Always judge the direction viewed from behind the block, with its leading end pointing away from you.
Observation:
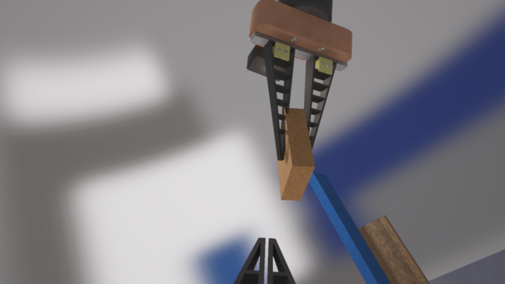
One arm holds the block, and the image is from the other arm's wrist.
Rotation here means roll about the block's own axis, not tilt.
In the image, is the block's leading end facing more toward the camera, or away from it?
Toward
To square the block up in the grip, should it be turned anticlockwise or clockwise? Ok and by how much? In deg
Anticlockwise, 17.3 degrees
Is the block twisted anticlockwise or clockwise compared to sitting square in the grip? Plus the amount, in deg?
Clockwise, 17.3 degrees
